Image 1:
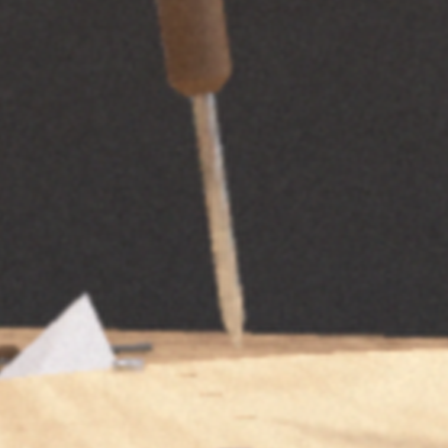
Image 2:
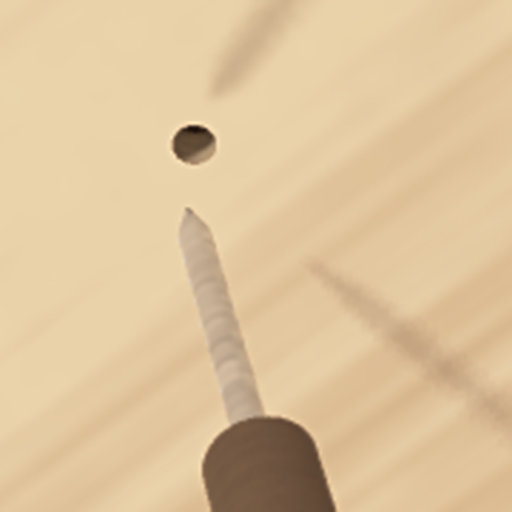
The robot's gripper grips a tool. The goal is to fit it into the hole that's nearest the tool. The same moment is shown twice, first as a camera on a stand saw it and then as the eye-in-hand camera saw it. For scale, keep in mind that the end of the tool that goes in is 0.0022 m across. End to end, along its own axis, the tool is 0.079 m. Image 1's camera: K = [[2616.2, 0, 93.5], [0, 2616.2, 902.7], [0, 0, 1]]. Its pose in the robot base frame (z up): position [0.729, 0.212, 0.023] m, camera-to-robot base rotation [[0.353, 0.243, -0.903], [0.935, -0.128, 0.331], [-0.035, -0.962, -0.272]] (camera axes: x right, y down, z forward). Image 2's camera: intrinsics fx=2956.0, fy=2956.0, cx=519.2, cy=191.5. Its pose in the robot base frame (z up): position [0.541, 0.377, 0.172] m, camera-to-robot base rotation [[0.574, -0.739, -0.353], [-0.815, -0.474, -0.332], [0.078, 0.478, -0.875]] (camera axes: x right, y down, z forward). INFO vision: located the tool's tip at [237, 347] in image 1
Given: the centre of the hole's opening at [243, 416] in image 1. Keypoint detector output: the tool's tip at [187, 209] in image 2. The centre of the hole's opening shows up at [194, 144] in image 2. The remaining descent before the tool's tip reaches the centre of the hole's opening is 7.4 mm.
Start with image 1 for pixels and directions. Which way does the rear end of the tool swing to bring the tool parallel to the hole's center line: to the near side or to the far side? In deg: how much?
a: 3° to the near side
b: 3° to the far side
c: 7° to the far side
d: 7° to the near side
c

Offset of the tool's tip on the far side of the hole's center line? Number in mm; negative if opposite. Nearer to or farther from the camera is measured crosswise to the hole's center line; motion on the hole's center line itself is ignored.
1

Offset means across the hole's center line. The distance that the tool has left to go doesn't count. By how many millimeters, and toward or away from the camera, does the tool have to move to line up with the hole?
1 mm toward the camera.

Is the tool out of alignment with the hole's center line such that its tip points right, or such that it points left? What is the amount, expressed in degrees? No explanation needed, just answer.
7° right

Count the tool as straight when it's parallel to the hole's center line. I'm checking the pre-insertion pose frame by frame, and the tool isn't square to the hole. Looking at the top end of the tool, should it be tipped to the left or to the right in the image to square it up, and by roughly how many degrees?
To the right, about 7°

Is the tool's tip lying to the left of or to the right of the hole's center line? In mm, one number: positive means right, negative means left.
-1
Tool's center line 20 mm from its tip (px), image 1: [211, 162]
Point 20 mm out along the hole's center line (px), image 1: [240, 229]
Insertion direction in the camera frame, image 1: [0.04, 0.96, 0.27]
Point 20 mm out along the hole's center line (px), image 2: [188, 296]
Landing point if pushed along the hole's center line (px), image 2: [189, 156]
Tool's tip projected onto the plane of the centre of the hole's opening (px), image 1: [238, 416]
